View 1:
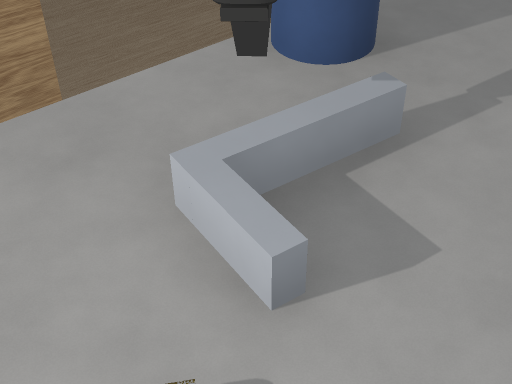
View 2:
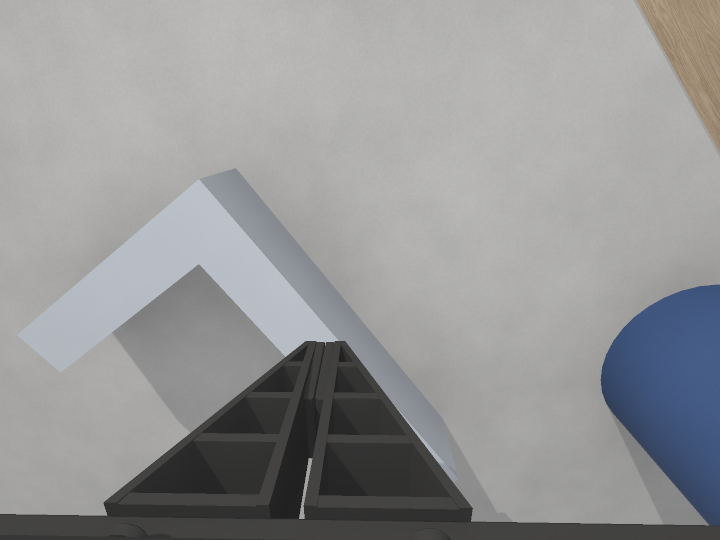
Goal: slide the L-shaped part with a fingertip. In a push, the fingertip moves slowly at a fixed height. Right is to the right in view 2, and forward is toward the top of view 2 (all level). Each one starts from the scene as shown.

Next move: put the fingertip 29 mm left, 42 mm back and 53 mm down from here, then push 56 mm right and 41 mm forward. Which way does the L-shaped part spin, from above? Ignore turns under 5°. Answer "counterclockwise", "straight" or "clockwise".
counterclockwise

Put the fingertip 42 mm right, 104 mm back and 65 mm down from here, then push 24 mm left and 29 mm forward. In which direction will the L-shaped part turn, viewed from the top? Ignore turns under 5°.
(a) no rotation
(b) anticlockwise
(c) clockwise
a

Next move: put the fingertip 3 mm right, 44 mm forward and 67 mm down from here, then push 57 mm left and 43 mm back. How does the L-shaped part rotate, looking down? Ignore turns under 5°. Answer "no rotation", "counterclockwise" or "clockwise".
counterclockwise

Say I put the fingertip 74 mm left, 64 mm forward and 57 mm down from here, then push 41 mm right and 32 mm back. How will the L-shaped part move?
It slides, and turns clockwise by about 15° (seen from above).

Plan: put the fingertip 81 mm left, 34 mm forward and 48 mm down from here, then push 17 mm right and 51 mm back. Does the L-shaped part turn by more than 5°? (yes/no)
yes

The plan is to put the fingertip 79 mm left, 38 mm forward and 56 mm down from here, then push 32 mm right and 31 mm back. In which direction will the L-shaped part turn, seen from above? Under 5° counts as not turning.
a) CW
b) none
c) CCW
b

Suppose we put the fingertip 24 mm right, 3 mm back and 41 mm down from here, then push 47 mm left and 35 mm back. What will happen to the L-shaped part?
It slides, and turns clockwise by about 25° (seen from above).

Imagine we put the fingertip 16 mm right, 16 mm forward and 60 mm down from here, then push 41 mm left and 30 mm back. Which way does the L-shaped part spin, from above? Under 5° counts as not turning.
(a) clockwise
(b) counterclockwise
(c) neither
c

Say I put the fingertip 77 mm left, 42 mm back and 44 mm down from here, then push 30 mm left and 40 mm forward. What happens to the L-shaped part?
It slides, and turns clockwise by about 20° (seen from above).

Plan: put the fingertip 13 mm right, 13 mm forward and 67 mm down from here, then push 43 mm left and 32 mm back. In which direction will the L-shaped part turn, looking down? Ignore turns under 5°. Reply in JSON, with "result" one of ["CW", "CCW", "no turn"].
{"result": "no turn"}
